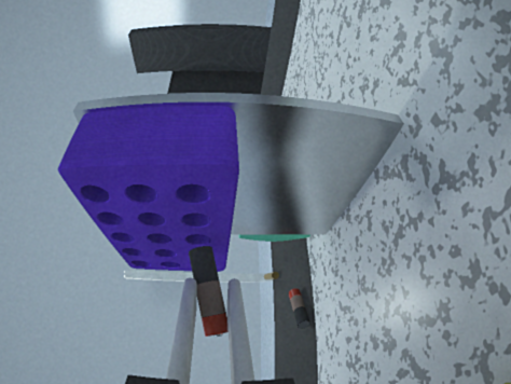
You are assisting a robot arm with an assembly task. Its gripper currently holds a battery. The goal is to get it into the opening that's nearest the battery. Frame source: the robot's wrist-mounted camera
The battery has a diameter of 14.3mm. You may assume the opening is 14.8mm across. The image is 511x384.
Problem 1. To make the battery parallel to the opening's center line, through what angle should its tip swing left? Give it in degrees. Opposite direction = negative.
-13
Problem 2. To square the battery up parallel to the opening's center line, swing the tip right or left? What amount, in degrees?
right, 13 degrees
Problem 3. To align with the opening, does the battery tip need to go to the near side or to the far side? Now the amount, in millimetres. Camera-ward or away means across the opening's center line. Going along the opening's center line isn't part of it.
far side, 0.5 mm
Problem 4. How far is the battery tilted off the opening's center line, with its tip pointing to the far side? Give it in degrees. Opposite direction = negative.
-7
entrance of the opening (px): (198, 240)
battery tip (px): (200, 249)
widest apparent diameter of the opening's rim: 25 px
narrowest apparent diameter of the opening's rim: 10 px
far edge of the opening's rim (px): (197, 245)
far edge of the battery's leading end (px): (199, 252)
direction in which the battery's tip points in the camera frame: [-0.20, -0.91, 0.37]
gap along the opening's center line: 6.3 mm
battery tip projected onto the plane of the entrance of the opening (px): (200, 239)
